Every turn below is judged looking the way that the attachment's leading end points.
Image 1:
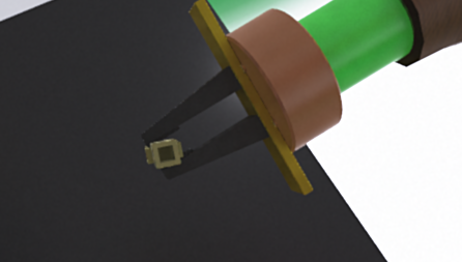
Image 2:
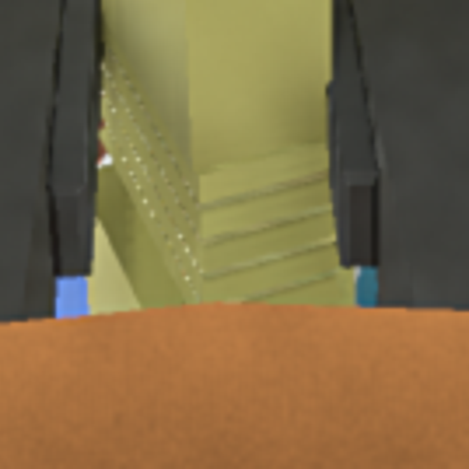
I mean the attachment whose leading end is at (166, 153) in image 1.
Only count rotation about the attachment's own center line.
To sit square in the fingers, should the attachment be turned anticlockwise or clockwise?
Clockwise

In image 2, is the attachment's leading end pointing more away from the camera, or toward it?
Away
